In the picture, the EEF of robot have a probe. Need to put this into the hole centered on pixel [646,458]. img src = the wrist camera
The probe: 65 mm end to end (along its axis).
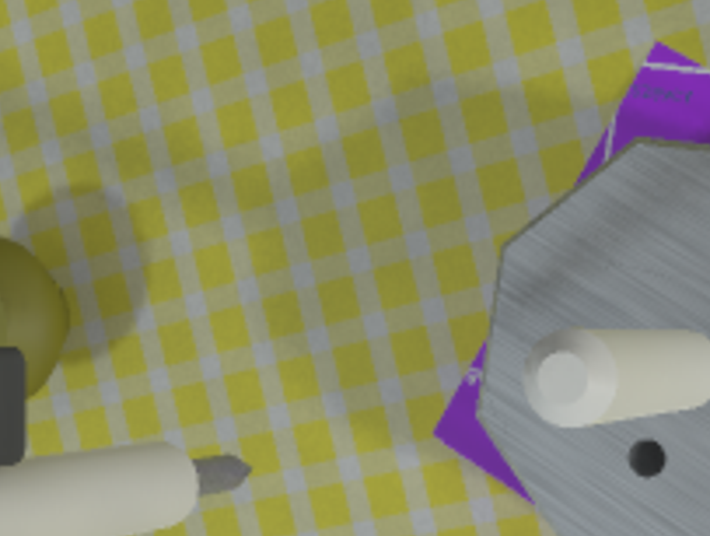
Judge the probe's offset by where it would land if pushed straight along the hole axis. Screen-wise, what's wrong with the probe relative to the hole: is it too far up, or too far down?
It's too far up on the screen.
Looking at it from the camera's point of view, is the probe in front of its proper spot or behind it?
behind
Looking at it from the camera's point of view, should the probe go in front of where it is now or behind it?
front
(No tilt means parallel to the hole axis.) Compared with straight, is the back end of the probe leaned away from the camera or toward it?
Toward the camera
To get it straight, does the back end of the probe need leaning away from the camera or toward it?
Away from the camera
